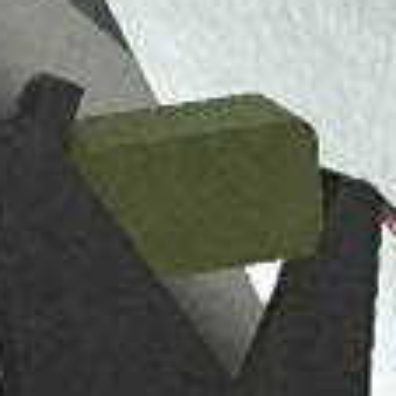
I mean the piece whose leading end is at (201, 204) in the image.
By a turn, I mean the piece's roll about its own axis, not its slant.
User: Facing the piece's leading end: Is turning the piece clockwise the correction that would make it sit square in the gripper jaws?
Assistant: Yes

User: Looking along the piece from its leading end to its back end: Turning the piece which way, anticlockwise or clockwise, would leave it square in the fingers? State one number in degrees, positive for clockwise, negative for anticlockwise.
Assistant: 26

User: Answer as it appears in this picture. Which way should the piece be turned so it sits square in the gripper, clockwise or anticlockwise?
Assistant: Clockwise
